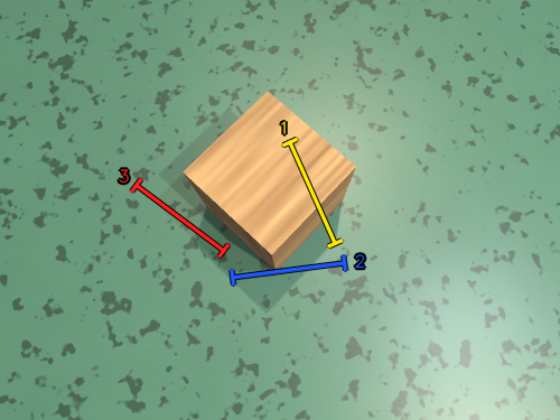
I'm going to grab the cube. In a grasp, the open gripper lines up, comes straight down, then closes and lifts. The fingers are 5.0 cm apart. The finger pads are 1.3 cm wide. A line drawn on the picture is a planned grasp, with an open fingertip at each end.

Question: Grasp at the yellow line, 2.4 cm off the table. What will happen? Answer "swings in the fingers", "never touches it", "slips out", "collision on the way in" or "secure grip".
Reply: collision on the way in
